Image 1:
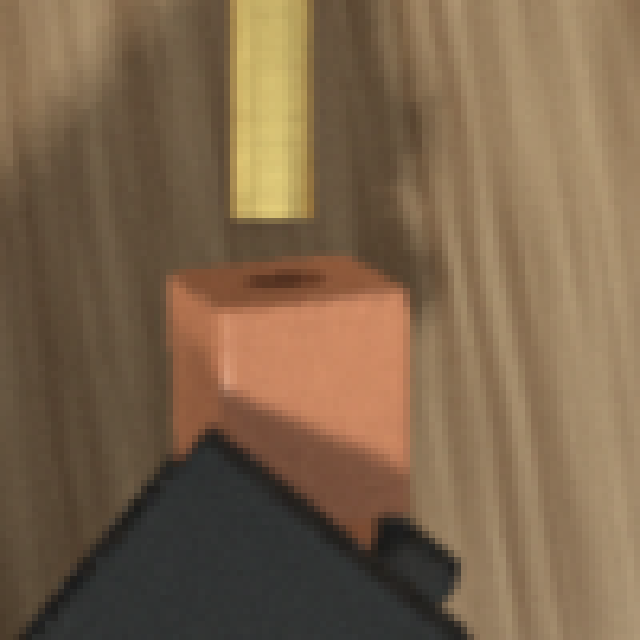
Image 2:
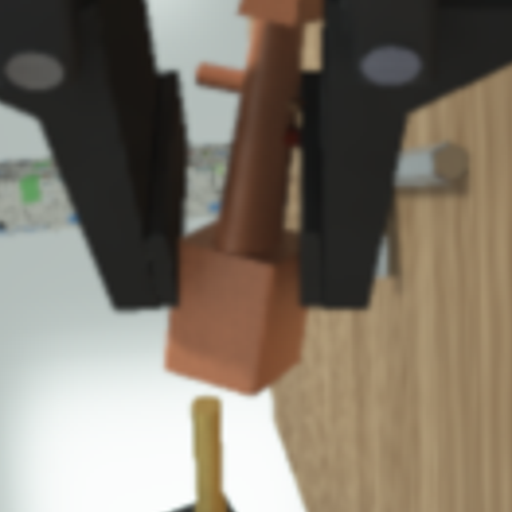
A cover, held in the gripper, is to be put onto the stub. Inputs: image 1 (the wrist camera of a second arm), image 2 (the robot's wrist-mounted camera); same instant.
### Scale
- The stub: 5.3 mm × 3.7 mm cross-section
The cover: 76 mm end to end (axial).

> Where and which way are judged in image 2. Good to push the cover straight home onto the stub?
No. Swing the cover's back end 8° to the left, pivoting on its leading end. Turn it 22° anticlockwise, as seen from its back end. Move the cover 3.3 mm to the left. Then slide it straight on.
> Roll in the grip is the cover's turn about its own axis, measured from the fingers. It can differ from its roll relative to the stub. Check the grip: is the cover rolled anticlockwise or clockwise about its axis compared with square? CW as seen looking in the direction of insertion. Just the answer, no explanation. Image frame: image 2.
clockwise
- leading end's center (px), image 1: (285, 279)
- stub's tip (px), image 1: (271, 216)
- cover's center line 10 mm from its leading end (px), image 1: (289, 419)
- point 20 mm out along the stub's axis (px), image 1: (273, 512)
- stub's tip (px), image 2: (206, 404)
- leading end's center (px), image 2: (232, 366)
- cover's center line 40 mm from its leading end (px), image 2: (279, 26)
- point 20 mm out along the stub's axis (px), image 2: (199, 242)
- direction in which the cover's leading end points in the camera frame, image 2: [-0.15, 0.89, 0.43]
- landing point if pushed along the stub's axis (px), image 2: (233, 401)
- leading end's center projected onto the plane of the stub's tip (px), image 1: (285, 214)
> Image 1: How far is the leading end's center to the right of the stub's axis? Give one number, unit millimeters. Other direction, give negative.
+0.9
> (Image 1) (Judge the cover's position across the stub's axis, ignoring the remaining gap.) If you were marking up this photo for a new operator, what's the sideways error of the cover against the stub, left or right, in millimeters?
Right, 0.9 mm
